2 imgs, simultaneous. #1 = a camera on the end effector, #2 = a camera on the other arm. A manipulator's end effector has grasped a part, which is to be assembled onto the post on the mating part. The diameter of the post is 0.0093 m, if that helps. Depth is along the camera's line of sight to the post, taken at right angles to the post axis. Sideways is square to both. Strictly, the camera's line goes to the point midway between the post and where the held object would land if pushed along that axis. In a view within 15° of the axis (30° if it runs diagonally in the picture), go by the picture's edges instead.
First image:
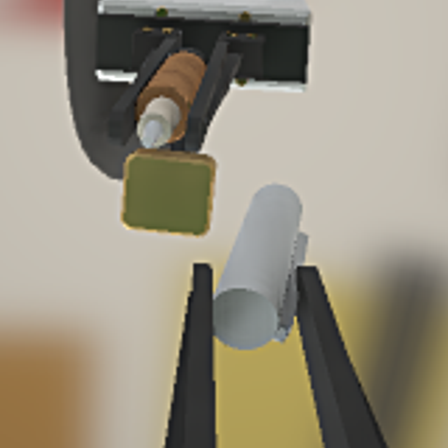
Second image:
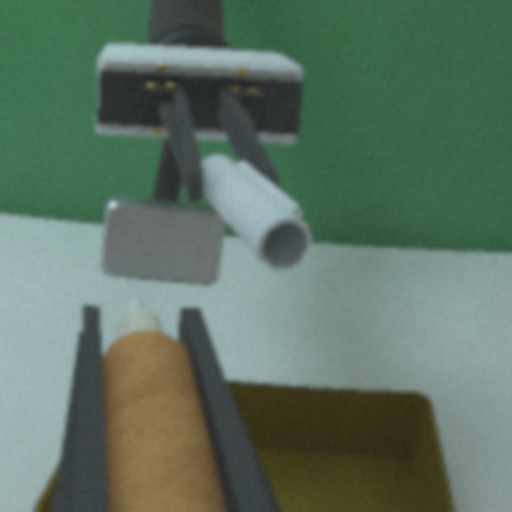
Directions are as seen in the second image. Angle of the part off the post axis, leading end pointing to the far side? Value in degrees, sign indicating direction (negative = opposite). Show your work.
Leading end at (285, 245)
50 mm back along its center line: (217, 177)
If it were straight, that would be at (237, 177)
The difference has a component of 8.2 px to the near side
At about 3.46 px/mm, that's 8.2 / 3.46 = 2.4 mm
Its back end leans asin(2.4 / 50) = 3° that way, so its leading end points to the far side
Answer: 3
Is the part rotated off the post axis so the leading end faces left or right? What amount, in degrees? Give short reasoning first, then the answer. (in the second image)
Leading end at (285, 245)
50 mm back along its center line: (217, 177)
If it were straight, that would be at (237, 177)
The difference has a component of 19.4 px left
At about 3.66 px/mm, that's 19.4 / 3.66 = 5.3 mm
Its back end leans asin(5.3 / 50) = 6° that way, so its leading end points right
Answer: 6 deg right
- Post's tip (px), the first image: (147, 142)
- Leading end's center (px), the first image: (276, 207)
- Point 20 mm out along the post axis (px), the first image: (131, 171)
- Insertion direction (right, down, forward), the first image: [0.06, -0.18, 0.98]
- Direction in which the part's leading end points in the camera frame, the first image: [0.18, -0.17, 0.97]
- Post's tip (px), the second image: (136, 304)
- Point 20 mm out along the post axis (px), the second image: (131, 266)
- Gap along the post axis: 0.8 mm
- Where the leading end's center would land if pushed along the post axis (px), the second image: (286, 246)
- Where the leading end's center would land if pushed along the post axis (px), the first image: (276, 206)
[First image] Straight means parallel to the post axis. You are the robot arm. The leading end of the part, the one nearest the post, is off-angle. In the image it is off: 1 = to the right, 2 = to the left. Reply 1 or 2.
1
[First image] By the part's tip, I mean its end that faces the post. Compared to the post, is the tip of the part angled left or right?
Right.
